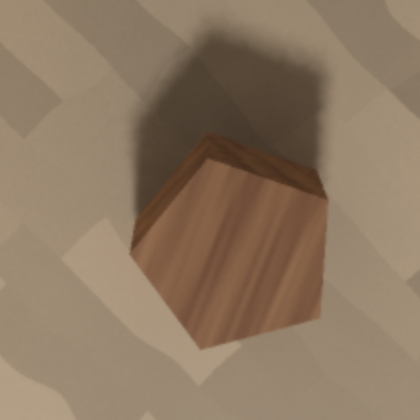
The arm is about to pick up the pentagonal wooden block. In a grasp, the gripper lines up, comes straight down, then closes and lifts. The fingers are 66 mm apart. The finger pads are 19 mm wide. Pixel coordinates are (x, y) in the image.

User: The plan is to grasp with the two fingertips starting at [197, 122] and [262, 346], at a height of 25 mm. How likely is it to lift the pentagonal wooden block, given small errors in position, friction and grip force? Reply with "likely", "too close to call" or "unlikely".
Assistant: too close to call
